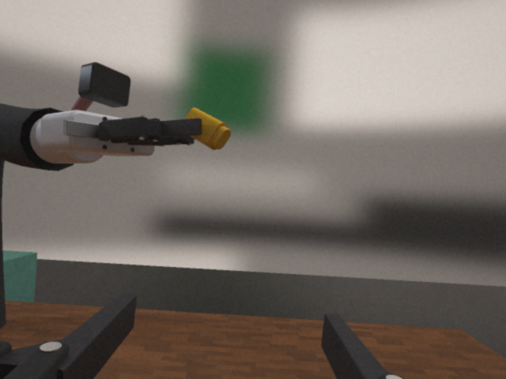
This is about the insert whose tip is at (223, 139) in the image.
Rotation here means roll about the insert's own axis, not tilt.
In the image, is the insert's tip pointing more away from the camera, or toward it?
toward
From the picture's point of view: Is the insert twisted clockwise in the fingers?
yes
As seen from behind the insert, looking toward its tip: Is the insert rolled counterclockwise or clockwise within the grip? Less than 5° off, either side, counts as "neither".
counterclockwise
